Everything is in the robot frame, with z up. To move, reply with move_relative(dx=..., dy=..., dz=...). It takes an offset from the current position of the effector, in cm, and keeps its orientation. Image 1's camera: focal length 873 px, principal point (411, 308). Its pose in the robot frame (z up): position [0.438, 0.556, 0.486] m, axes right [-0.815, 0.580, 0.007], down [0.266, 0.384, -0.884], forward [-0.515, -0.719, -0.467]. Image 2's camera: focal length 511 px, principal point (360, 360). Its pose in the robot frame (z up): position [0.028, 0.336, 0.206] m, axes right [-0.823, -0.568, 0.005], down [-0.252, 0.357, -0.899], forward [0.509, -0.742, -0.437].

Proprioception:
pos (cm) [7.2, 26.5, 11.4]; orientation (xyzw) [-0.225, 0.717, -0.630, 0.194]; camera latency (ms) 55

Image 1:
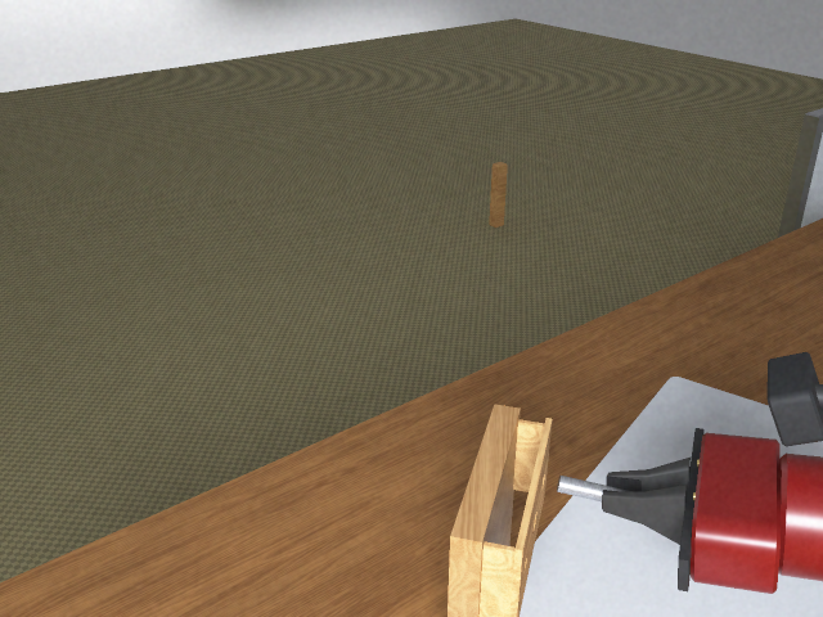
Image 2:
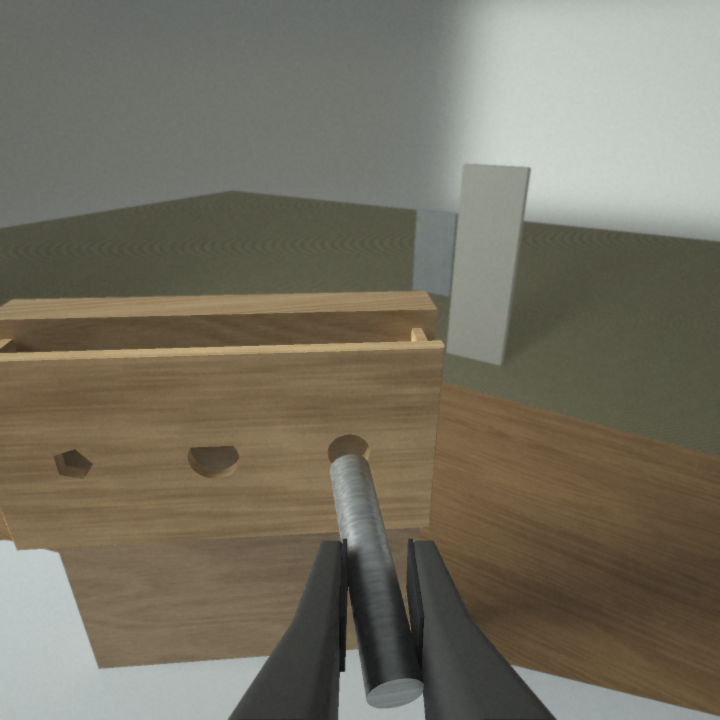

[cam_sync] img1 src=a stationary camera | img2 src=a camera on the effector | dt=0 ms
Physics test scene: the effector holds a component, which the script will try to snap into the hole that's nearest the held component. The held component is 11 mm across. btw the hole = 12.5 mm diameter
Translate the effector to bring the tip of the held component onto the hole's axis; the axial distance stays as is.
move_relative(dx=0.0, dy=0.0, dz=-0.2)
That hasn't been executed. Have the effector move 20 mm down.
move_relative(dx=0.0, dy=0.0, dz=-2.0)
